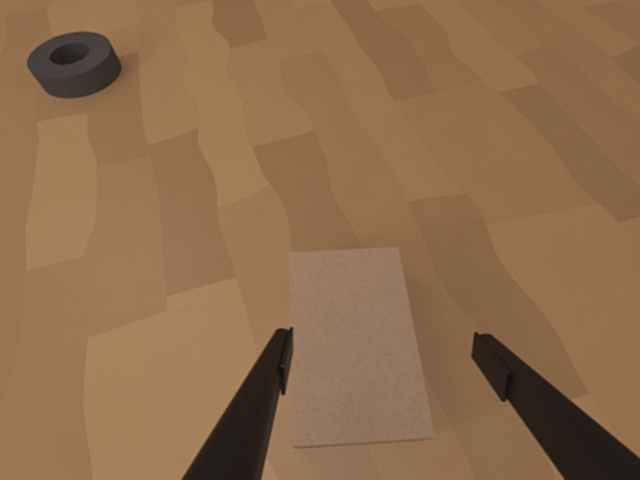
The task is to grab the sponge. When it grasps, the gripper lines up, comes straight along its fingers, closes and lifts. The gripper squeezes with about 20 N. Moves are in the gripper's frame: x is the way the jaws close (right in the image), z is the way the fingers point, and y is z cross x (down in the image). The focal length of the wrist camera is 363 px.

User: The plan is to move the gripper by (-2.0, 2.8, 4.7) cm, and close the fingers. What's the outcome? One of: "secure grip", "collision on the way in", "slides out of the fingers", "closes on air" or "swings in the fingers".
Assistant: collision on the way in

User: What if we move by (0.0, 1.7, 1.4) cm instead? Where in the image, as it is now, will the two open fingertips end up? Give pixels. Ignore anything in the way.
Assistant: (296, 358) and (455, 362)

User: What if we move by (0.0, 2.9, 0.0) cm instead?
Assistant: (293, 405) and (463, 410)

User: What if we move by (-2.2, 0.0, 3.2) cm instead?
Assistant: (254, 303) and (398, 307)

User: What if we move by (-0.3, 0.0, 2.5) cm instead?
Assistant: (292, 311) and (444, 315)
